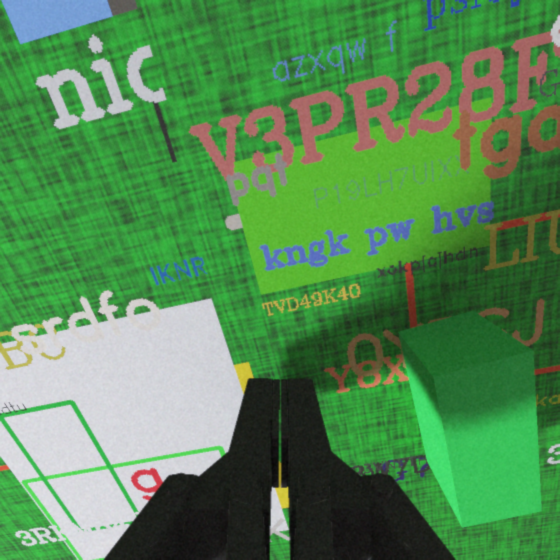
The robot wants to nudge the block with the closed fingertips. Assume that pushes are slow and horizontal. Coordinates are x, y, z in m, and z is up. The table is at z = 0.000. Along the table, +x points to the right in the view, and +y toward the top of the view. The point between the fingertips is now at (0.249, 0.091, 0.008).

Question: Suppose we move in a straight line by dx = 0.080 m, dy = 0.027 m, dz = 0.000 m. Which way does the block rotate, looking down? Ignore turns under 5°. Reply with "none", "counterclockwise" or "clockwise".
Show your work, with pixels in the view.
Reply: The push goes from (280, 401) to (518, 337).
In the view, it goes mostly right.
The center of mass is at (467, 419). Projected to the push's height, it's at (460, 409).
The push's line passes above the center of mass.
Pushing right, above the center of mass, turns it clockwise.
Answer: clockwise
